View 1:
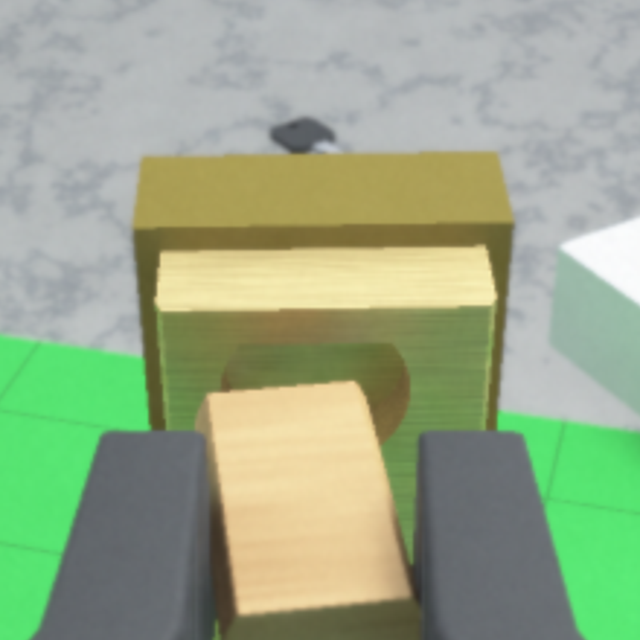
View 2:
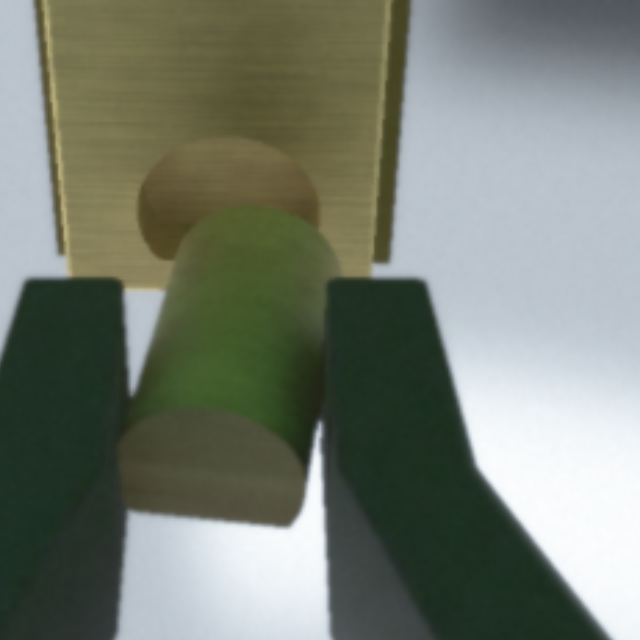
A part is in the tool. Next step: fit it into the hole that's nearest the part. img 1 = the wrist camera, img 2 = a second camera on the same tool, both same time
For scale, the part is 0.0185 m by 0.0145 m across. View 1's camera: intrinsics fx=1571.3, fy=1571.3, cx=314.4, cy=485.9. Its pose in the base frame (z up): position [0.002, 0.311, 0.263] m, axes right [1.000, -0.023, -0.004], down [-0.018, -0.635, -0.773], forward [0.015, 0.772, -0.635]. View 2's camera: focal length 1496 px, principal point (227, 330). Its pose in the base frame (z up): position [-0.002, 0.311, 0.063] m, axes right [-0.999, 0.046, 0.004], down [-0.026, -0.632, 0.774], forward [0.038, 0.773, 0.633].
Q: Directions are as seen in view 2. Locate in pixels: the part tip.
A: (258, 275)
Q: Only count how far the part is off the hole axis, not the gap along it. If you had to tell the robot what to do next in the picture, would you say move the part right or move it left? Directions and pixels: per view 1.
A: I'd say move it right.
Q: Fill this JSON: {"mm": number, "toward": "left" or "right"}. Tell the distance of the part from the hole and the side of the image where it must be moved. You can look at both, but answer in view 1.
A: {"mm": 3.7, "toward": "right"}
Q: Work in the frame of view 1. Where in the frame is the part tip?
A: (282, 428)
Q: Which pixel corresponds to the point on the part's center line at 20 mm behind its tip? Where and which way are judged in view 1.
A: (307, 555)
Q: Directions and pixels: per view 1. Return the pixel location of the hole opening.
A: (315, 393)
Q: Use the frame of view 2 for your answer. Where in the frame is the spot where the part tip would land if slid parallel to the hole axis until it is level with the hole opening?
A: (260, 229)
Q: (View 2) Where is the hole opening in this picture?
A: (228, 215)
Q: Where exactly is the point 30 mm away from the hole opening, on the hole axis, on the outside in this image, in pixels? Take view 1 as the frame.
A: (323, 579)
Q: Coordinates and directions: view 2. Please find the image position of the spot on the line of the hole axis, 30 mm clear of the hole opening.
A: (214, 390)
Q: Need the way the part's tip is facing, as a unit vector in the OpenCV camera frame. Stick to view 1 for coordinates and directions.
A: [-0.13, -0.63, 0.76]
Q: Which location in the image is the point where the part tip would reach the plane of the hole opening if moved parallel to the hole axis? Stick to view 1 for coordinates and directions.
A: (281, 379)
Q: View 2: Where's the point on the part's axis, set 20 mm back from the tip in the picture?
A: (229, 394)
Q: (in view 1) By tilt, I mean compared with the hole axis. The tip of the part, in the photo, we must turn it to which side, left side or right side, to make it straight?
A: right
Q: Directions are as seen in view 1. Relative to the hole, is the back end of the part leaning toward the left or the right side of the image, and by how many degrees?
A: Toward the right side, 6 degrees
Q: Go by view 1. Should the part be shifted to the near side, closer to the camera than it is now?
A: No
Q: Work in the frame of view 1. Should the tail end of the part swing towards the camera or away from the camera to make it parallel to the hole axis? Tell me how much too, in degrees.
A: 0°
